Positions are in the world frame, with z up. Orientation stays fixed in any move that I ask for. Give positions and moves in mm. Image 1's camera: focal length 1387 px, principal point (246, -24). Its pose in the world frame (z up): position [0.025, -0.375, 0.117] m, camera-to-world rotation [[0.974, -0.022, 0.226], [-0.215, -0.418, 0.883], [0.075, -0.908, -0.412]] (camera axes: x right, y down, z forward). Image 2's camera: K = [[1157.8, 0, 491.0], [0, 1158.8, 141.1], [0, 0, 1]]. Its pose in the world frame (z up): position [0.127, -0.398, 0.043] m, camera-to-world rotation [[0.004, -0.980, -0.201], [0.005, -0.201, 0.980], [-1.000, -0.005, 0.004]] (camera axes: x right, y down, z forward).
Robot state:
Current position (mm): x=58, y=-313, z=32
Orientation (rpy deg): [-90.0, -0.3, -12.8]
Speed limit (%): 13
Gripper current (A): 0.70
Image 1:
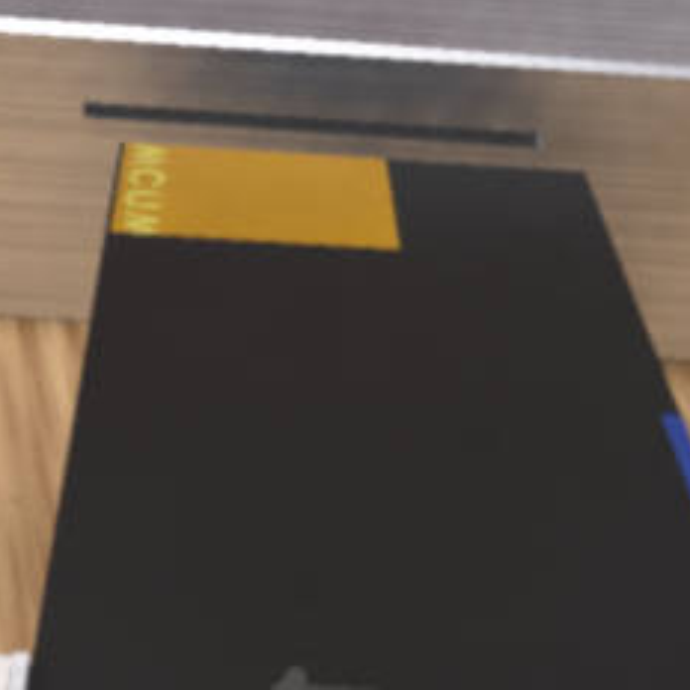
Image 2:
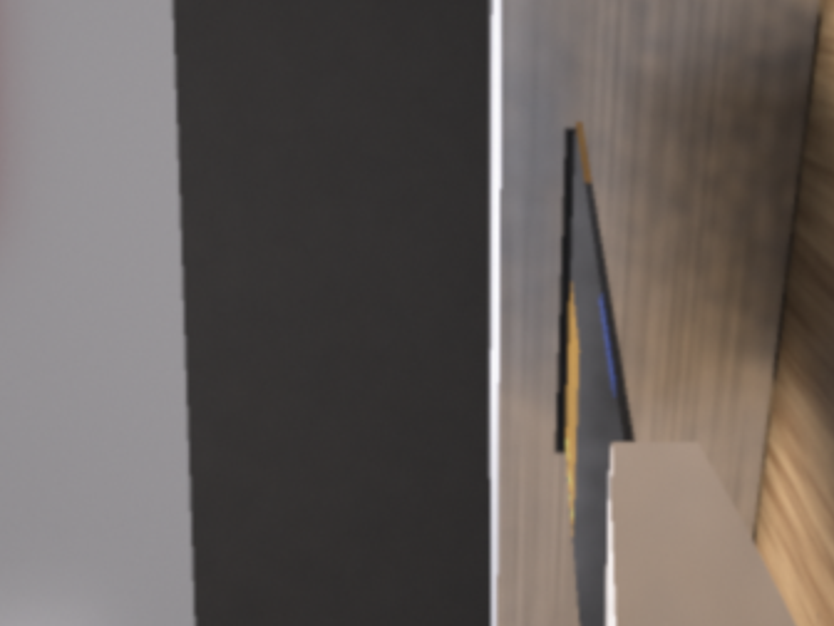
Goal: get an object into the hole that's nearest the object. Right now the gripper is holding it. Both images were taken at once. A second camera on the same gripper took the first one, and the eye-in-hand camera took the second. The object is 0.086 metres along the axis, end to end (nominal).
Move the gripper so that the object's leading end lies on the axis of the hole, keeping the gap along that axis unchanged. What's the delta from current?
x=-4, y=1, z=0
